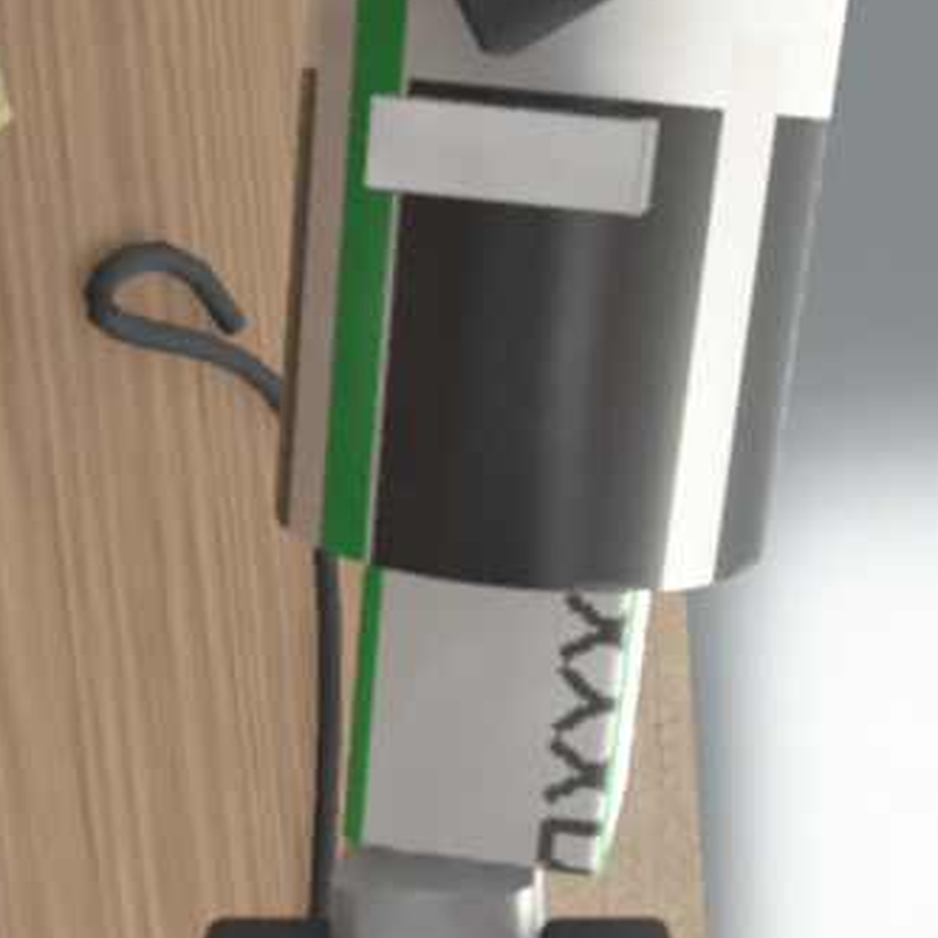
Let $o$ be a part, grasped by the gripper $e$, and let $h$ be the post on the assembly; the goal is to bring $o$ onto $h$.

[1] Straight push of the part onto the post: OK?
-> No. Tilt the part's back end 5° left, pivoting on its leading end. Roll it 4° counterclockwise, as seen from its back end. Shift the part 3.7 mm left and 5.2 mm closer to the camera. Then guide it straight on.

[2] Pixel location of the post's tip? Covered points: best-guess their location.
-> (441, 844)

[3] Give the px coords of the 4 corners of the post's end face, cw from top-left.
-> (362, 800), (544, 804), (532, 894), (326, 889)

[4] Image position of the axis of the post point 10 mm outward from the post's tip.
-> (441, 713)

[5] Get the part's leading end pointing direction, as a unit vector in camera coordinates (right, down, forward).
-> [-0.09, 0.92, 0.38]

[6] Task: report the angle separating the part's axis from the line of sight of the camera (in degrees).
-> 72

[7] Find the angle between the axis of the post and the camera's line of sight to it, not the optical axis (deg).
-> 72

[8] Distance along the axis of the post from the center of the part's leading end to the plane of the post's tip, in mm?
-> 1.1 mm

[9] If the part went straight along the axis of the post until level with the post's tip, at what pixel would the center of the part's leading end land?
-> (491, 822)
